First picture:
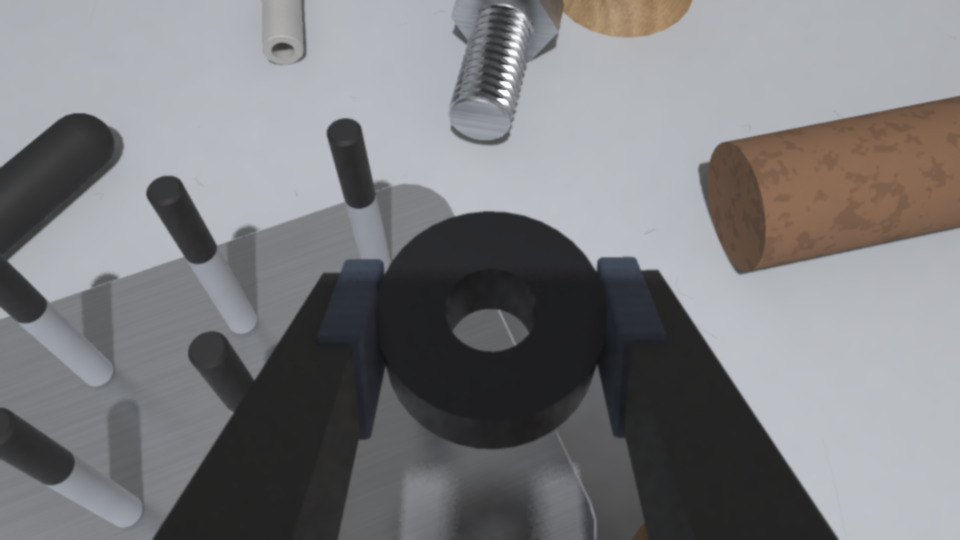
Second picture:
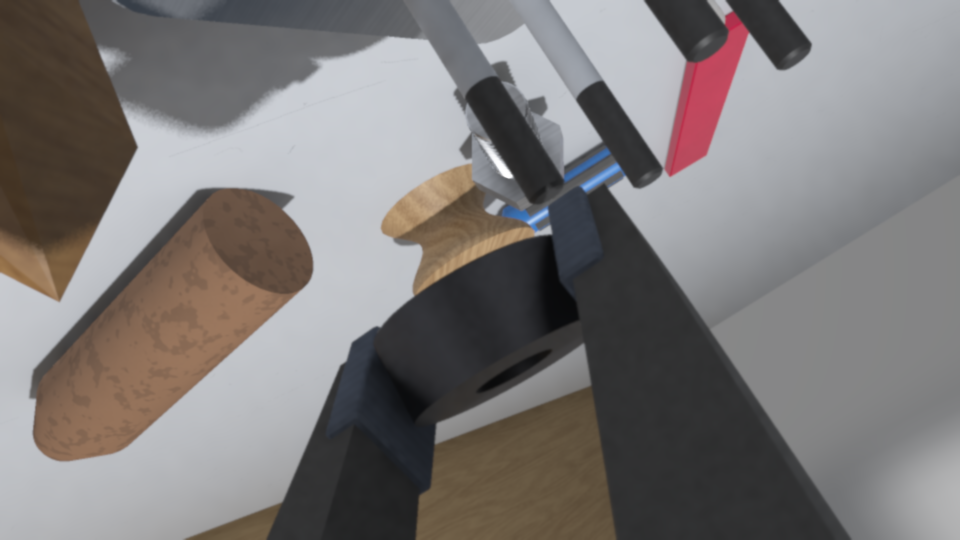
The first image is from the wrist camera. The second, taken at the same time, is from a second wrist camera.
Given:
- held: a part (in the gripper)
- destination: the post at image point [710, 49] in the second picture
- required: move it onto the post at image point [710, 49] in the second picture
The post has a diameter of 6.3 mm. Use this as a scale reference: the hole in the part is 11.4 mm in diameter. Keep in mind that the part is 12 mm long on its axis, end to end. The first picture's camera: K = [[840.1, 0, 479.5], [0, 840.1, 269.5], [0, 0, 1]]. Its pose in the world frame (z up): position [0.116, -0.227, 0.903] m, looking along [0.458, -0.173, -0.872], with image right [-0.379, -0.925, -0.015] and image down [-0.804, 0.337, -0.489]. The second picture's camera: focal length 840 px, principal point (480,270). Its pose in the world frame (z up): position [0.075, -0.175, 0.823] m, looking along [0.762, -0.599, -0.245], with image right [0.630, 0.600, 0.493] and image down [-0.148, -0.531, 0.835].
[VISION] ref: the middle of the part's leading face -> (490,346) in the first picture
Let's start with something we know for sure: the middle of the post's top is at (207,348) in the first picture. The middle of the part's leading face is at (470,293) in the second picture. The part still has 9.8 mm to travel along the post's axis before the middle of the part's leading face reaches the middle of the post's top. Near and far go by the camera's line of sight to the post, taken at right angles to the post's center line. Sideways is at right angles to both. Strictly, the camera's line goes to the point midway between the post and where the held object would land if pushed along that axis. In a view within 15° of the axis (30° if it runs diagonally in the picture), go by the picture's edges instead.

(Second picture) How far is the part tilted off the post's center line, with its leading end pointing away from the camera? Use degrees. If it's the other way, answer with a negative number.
1

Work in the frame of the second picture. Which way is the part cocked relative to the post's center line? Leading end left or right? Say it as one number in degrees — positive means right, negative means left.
1

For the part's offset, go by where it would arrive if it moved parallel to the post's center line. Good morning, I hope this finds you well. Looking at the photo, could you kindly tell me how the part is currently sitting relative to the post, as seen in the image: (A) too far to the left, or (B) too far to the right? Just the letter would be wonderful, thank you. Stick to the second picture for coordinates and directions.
A

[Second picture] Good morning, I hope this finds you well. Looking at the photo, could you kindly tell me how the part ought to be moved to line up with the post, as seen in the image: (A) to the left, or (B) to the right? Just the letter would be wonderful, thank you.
B
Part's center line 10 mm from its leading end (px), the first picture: (491,315)
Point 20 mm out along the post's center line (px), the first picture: (161,285)
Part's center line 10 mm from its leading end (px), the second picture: (507,358)
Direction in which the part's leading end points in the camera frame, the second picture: [-0.48, -0.84, 0.26]
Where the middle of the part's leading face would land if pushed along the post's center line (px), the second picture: (435,233)
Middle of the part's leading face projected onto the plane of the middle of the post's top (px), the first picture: (490,374)

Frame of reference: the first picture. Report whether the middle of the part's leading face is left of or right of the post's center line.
Right
